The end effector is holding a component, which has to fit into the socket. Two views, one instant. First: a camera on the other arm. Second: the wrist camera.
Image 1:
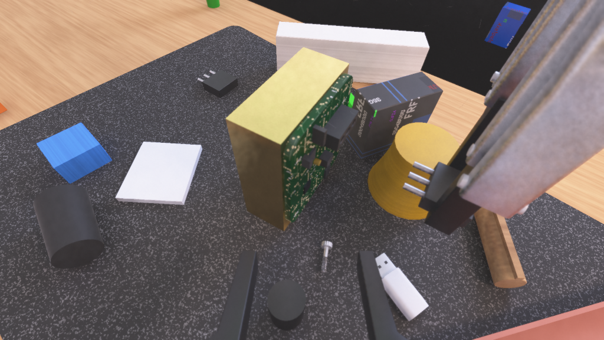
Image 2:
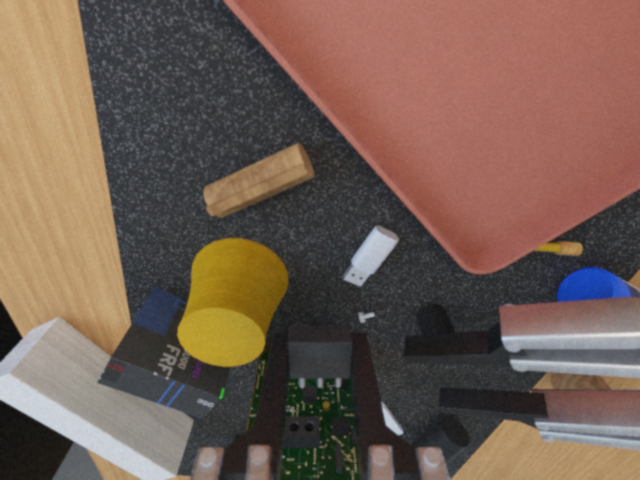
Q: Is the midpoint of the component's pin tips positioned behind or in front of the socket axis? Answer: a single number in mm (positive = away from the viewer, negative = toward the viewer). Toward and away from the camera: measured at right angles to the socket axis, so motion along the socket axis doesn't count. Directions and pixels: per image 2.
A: -3.7
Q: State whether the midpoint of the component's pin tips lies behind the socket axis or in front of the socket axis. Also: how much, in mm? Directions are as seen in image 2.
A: 3.7 mm in front
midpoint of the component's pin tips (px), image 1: [408, 174]
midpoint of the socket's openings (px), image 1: [348, 131]
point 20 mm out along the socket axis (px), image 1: [380, 144]
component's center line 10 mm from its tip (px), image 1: [427, 183]
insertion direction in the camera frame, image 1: [-0.87, -0.42, 0.26]
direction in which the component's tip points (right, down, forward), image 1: [-0.86, -0.43, 0.25]
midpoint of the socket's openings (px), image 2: [294, 426]
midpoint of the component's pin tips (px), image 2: [319, 384]
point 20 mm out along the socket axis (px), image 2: [292, 404]
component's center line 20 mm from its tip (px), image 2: [319, 354]
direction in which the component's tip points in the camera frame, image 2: [0.00, 0.85, 0.53]
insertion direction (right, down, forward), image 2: [0.01, 0.84, 0.55]
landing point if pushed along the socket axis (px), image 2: [320, 431]
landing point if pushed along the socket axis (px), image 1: [338, 143]
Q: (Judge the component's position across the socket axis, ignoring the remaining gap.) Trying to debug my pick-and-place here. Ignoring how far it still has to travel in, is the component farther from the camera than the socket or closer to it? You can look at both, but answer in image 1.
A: Closer
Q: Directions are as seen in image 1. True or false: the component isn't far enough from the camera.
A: True
